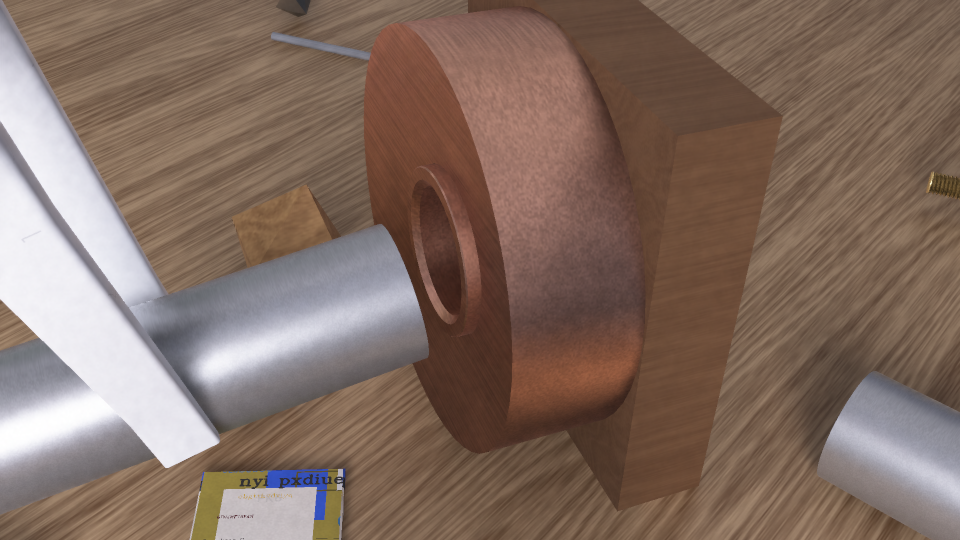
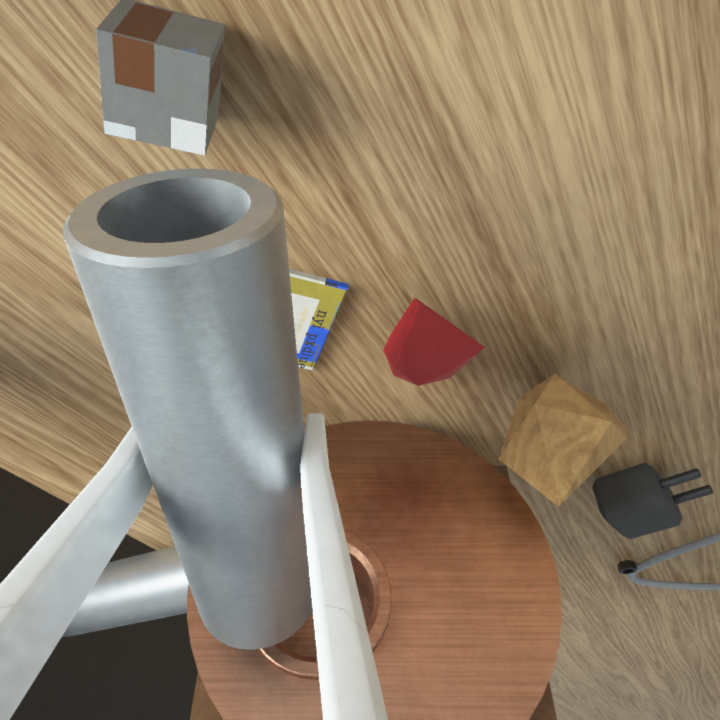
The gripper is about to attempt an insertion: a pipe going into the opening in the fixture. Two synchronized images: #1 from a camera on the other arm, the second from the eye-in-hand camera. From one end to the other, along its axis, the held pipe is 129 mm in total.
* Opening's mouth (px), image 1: (434, 252)
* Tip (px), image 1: (402, 291)
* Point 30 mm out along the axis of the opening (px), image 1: (332, 274)
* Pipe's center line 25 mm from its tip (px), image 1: (312, 322)
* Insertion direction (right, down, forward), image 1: [0.93, -0.21, 0.31]
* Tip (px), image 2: (258, 588)
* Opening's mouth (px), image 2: (318, 595)
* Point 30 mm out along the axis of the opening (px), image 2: (313, 558)
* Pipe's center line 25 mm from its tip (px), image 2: (248, 543)
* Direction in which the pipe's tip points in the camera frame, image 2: [0.00, 0.77, 0.63]
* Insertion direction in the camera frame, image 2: [0.00, 0.67, 0.74]
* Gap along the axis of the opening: 15.5 mm
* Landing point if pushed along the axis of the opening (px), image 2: (264, 606)
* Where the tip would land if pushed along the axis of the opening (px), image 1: (457, 278)
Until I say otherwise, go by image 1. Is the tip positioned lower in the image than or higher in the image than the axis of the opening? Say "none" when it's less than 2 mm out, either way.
Lower
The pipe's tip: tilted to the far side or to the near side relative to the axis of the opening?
Near side
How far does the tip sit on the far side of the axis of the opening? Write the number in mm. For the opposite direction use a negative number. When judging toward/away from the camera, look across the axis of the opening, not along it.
-16.2
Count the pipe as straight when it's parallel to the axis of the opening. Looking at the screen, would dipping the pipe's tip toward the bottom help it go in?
Yes
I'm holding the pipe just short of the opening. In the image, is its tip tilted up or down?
Up
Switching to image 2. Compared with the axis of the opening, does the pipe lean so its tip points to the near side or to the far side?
Near side
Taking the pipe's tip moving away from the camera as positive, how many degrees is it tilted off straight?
-8°
